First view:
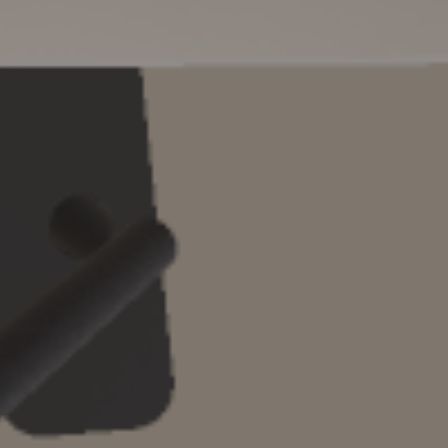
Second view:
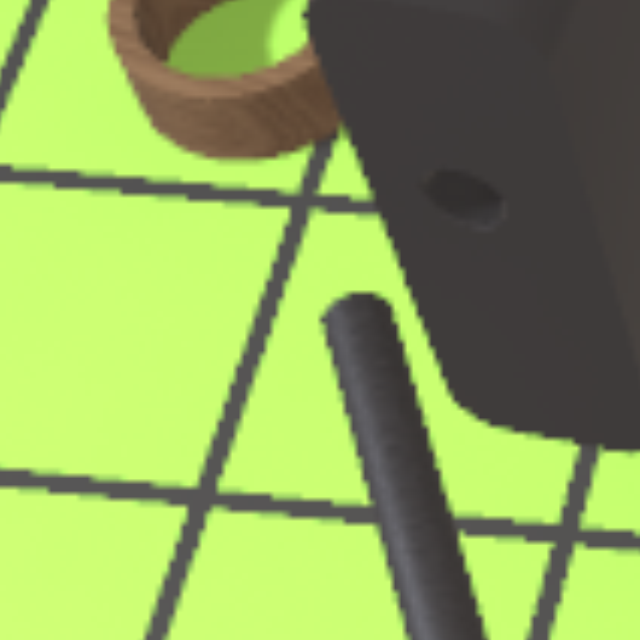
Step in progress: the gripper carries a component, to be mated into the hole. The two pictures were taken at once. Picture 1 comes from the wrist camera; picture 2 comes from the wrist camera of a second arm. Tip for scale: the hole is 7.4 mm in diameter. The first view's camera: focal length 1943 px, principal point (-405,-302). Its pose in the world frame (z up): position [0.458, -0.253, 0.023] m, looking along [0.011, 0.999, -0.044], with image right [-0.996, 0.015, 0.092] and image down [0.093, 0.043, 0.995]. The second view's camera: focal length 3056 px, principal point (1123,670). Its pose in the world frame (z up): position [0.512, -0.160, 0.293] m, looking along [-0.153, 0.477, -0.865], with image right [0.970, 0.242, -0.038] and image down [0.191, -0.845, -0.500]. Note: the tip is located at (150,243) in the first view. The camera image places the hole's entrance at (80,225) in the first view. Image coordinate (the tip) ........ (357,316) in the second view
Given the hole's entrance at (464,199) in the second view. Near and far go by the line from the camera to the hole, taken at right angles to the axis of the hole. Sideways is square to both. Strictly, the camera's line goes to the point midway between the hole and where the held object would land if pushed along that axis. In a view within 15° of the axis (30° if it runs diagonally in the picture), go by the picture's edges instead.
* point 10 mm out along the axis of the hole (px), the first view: (100,245)
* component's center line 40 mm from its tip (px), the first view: (18,357)
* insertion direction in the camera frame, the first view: [0.02, 0.04, 1.00]
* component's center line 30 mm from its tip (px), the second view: (434,590)
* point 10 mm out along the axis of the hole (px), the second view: (424,289)
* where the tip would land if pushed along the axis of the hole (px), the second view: (413,193)
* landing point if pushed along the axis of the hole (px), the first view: (120,217)
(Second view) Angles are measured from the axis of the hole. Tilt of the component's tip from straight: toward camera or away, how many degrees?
Away, 19°
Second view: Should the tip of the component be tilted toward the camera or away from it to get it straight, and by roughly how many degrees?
Toward the camera, 19°
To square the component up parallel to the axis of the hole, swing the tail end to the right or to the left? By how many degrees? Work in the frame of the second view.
left, 29°
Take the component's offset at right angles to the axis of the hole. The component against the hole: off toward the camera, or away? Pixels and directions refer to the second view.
away
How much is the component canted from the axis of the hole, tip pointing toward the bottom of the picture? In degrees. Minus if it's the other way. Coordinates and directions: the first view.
-5
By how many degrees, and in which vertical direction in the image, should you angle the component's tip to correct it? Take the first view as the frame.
5° down
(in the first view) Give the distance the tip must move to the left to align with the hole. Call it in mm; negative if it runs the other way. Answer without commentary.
4.9
